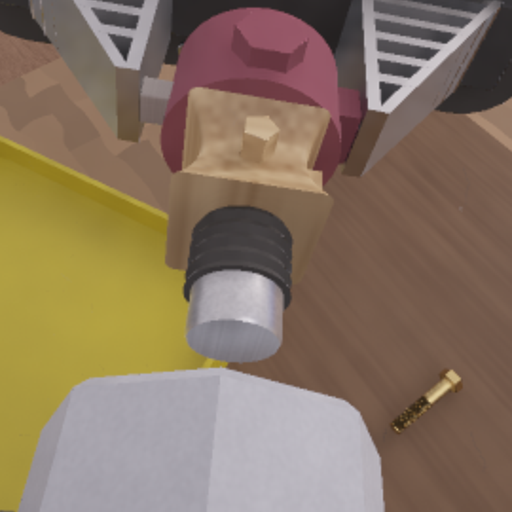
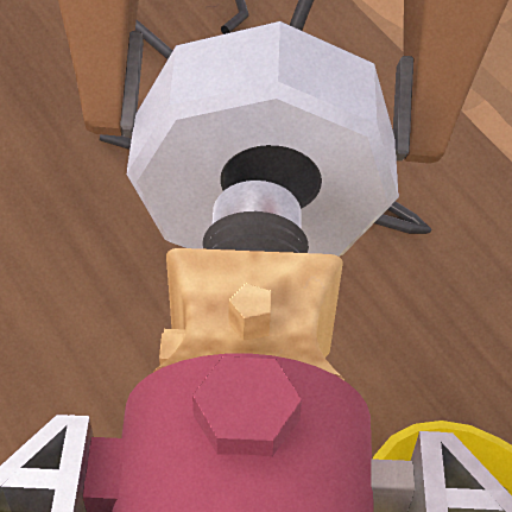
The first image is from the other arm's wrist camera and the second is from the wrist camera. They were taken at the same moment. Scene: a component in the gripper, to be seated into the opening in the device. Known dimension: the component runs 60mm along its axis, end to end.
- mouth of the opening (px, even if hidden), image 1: (207, 423)
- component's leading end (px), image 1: (232, 342)
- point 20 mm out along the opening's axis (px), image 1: (221, 295)
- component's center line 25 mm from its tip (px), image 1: (245, 207)
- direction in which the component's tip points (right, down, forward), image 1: [-0.05, 0.77, -0.64]
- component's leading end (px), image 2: (257, 209)
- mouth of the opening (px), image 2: (270, 181)
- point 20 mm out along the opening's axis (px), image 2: (267, 275)
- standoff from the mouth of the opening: 10.1 mm
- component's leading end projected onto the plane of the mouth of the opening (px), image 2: (259, 163)
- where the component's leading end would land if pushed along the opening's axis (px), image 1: (226, 414)
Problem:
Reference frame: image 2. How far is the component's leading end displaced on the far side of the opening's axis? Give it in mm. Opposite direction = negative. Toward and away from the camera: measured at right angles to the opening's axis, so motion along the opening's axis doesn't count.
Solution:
-4.3
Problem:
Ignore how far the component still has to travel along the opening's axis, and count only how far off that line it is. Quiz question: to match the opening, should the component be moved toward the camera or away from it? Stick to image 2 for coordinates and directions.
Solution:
Away from it
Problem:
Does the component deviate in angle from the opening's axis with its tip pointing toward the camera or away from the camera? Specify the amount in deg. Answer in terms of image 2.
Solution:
0 deg
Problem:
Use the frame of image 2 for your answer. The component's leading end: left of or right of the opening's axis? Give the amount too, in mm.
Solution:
2.0 mm left
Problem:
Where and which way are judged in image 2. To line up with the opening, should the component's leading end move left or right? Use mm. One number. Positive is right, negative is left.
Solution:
2.0
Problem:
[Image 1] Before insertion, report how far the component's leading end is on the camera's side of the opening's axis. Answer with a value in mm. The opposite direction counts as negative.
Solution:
4.2
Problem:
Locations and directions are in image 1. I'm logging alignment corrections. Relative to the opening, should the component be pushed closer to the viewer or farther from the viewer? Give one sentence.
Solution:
It should be pushed farther from the viewer.
